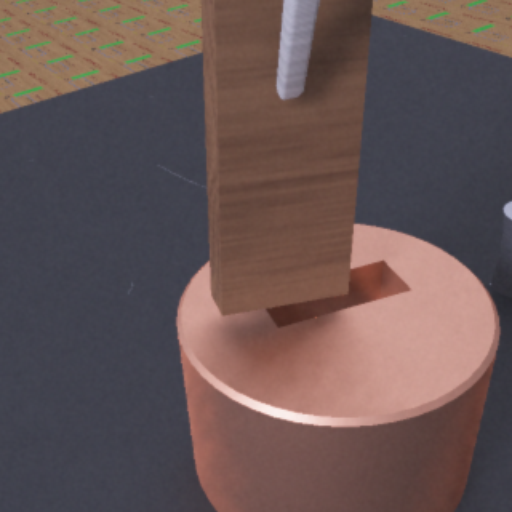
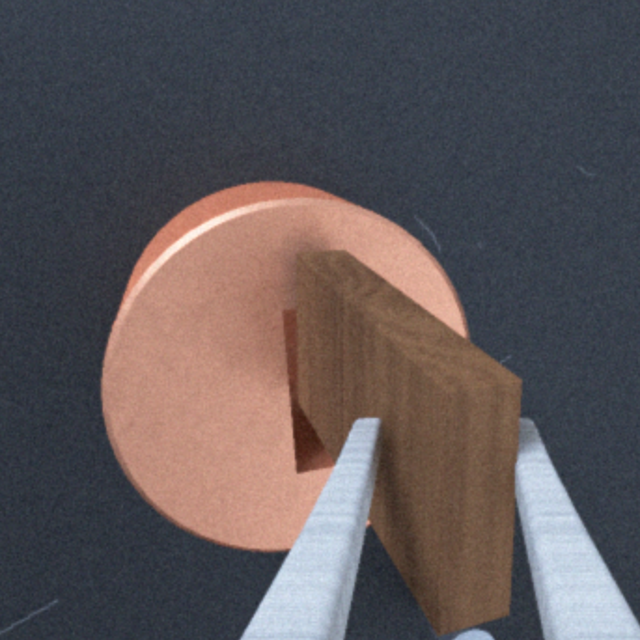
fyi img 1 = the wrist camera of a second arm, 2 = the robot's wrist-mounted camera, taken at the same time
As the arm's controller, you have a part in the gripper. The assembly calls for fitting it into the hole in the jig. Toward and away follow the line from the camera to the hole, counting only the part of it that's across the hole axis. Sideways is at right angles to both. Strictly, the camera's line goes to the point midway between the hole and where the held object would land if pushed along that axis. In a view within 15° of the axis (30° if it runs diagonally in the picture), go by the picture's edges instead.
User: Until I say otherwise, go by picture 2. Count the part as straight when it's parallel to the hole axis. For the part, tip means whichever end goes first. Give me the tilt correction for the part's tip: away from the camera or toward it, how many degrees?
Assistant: Away from the camera, 6°
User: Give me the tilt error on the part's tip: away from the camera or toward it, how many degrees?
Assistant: Toward the camera, 6°
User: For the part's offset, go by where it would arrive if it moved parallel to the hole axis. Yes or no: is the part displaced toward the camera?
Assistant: Yes
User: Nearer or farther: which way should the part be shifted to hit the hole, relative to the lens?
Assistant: Farther
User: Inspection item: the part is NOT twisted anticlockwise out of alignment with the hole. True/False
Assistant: True
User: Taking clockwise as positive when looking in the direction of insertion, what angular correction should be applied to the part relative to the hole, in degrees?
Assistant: -3°
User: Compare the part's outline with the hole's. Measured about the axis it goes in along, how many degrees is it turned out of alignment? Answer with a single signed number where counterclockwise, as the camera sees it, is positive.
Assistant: -3 degrees
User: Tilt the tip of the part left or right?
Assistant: Right
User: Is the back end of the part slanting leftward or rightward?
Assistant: It slants rightward.
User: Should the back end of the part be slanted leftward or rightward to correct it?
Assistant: It should be slanted leftward.
